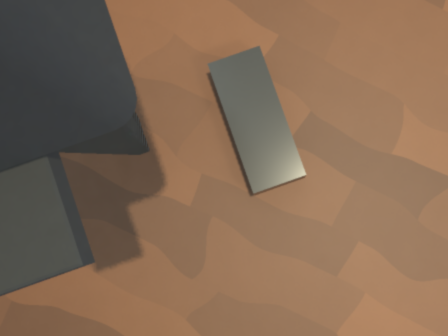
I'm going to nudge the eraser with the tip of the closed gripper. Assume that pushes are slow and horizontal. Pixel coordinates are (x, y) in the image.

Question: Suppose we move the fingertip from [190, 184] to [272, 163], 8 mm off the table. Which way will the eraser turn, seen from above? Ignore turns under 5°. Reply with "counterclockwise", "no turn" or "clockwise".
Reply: counterclockwise
